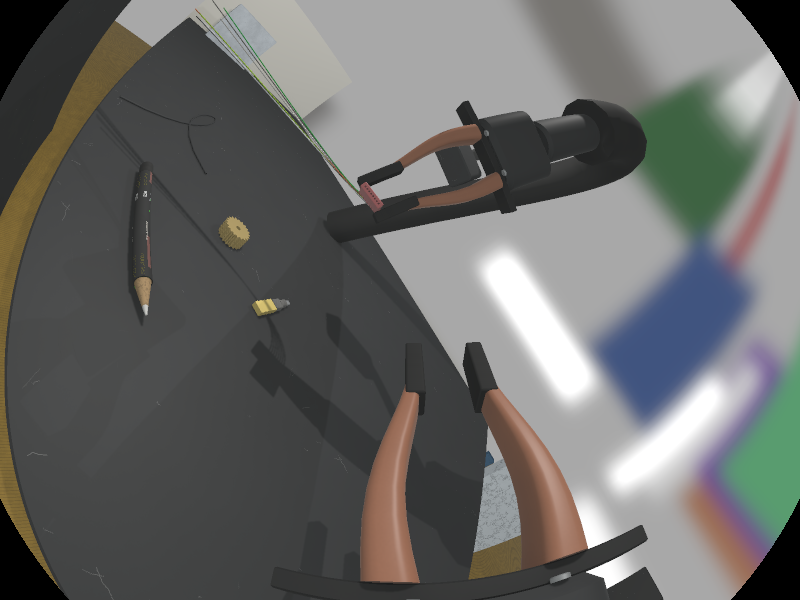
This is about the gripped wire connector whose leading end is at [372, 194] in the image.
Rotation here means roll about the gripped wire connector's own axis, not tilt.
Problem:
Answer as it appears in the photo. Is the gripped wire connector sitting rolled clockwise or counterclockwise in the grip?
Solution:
counterclockwise
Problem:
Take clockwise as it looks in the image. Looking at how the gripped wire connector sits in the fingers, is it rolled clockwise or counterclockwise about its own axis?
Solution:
counterclockwise
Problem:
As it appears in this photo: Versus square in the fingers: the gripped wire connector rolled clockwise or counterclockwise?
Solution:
counterclockwise
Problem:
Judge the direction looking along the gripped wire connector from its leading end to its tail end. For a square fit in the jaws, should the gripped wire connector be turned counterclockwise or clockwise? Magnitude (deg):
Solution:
13° clockwise
